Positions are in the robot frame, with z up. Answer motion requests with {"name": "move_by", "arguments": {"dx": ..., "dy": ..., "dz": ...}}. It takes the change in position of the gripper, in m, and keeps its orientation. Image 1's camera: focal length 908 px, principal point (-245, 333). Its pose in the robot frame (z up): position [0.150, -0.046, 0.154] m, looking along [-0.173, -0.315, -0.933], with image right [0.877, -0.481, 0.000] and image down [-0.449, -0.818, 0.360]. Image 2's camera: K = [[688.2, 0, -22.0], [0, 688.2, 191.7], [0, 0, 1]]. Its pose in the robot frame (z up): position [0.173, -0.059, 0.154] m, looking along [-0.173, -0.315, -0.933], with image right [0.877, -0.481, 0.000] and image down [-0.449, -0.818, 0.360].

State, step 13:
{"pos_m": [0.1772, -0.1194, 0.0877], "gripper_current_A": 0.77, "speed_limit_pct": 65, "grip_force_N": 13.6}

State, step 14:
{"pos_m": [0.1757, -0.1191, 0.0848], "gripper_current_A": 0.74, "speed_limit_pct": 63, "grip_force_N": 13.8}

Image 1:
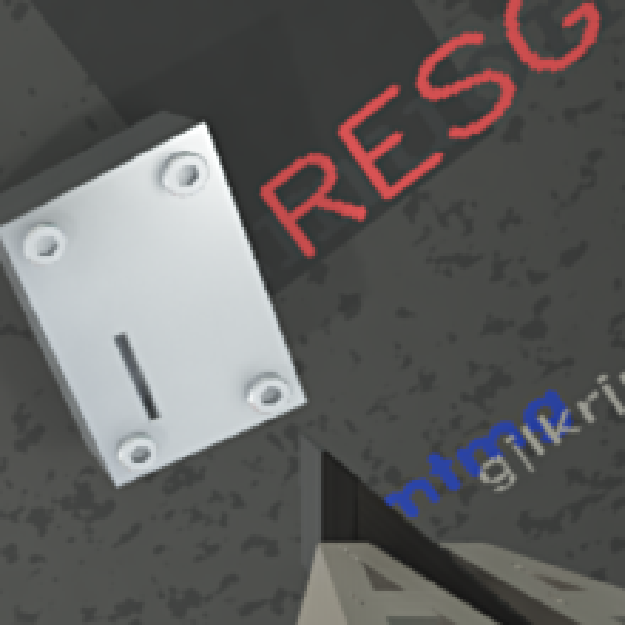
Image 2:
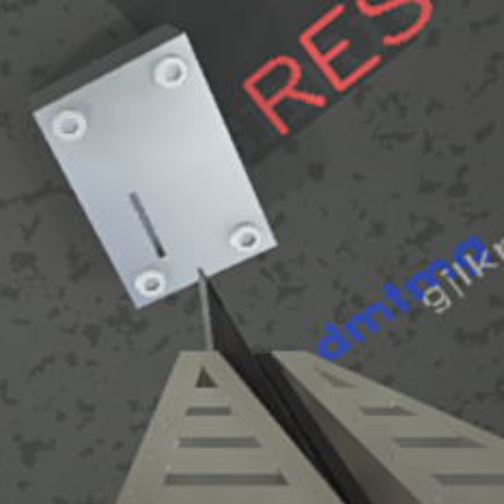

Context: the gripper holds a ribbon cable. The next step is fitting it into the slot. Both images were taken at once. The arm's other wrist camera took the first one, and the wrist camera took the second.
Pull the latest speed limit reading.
63%

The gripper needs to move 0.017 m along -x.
{"name": "move_by", "arguments": {"dx": -0.0170, "dy": 0.0000, "dz": 0.0000}}

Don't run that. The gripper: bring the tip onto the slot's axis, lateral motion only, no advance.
{"name": "move_by", "arguments": {"dx": -0.0002, "dy": -0.0114, "dz": 0.0000}}
